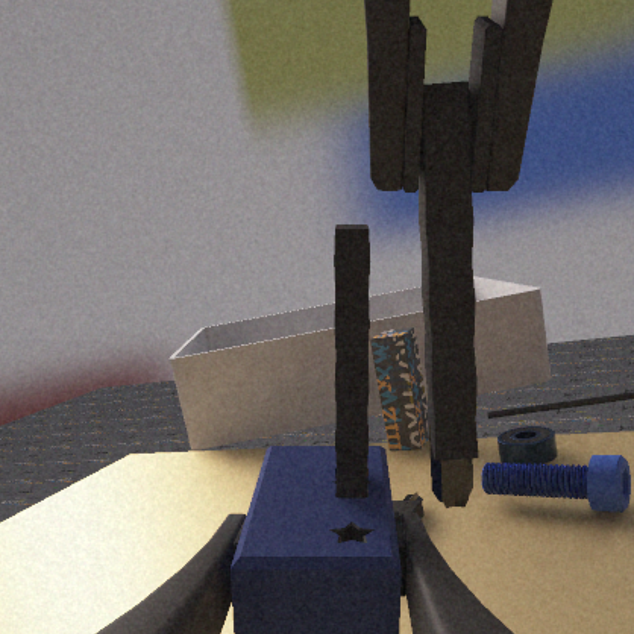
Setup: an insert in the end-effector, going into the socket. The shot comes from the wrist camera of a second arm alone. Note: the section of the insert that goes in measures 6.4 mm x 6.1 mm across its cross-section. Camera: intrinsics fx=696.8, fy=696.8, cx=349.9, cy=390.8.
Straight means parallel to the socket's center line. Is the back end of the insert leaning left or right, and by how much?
Left, 4°
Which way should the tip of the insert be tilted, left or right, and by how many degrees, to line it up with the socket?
Left, 4 degrees
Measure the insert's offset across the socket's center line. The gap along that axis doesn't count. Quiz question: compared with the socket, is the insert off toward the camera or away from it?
Toward it
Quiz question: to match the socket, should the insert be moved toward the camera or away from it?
Away from it
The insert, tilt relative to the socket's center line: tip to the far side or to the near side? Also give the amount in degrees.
0°
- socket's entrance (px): (352, 533)
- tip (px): (453, 502)
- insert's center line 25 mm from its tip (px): (448, 343)
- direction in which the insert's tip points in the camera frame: [0.07, 0.95, 0.29]
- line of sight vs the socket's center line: 61°
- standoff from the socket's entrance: 9.8 mm
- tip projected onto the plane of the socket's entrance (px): (450, 558)
